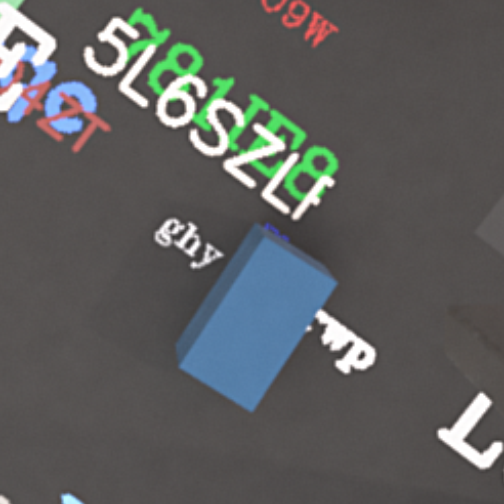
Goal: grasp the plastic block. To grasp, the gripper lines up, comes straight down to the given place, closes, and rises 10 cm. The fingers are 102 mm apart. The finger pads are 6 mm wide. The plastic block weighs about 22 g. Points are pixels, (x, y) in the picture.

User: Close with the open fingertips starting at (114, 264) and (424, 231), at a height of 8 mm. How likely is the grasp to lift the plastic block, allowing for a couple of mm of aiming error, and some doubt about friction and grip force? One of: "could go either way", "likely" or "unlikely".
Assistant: unlikely
